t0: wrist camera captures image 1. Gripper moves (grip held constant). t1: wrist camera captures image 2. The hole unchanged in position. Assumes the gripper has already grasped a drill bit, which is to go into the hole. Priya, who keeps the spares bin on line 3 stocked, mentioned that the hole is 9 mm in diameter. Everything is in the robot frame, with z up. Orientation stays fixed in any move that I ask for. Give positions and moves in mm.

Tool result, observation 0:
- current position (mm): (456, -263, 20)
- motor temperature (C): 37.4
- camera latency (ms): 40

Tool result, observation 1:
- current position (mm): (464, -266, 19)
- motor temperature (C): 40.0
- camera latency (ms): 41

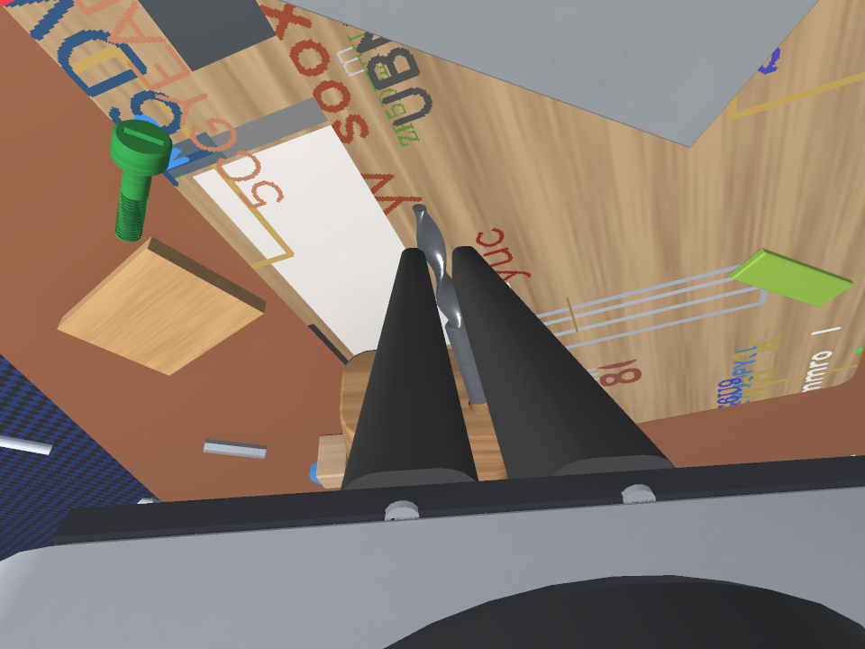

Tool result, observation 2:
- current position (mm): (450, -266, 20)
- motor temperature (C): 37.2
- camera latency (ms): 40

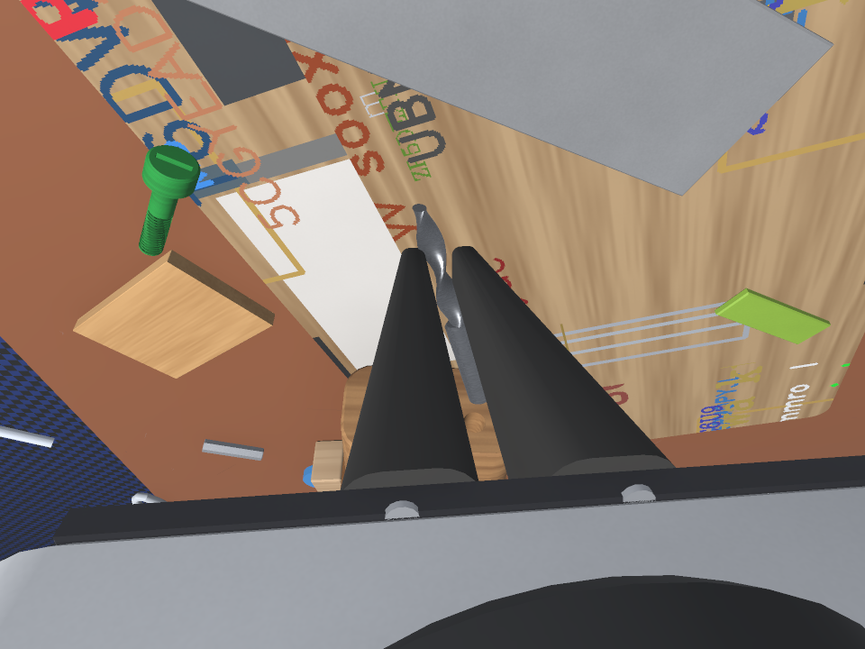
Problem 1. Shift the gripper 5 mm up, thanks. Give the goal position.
(450, -266, 25)
